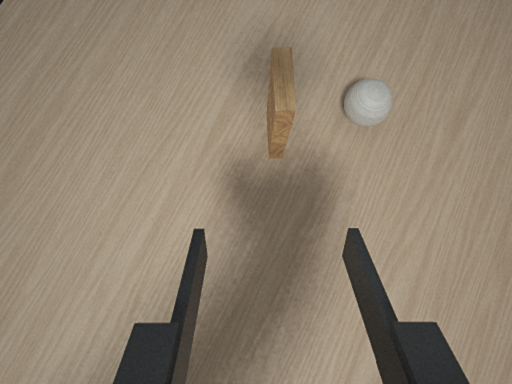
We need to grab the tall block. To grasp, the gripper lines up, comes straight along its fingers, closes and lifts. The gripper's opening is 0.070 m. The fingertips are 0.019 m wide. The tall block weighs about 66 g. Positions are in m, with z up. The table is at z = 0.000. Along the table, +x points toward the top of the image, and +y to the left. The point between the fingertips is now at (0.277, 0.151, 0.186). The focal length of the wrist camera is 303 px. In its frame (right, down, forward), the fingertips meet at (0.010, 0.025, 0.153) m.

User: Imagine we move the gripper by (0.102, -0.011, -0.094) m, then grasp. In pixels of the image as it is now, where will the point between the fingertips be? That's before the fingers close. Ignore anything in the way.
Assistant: (279, 127)

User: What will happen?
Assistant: It's held firmly, and lifts cleanly.
